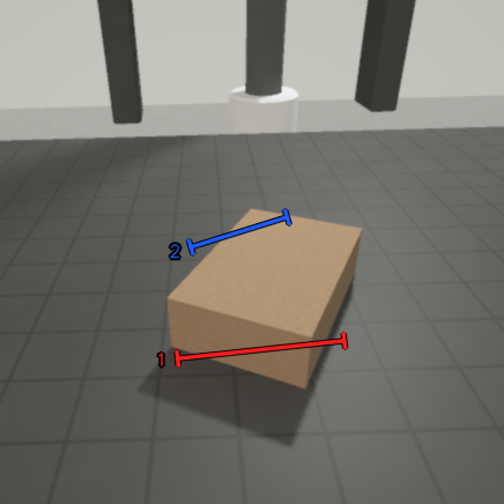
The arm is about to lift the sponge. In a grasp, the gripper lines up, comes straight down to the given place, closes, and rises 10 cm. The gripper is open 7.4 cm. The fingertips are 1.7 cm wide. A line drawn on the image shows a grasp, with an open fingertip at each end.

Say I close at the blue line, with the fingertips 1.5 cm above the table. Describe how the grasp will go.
It slips out as the fingers close.
